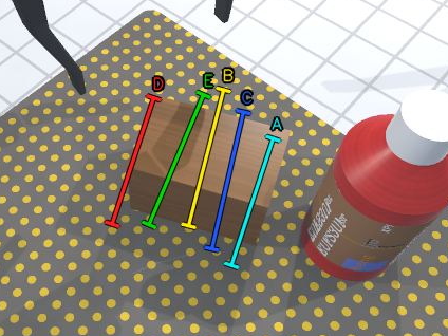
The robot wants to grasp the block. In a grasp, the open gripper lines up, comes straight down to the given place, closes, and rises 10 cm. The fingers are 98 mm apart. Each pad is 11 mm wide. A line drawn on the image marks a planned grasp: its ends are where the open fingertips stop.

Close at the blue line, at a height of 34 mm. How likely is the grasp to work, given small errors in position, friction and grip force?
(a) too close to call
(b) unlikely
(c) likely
c
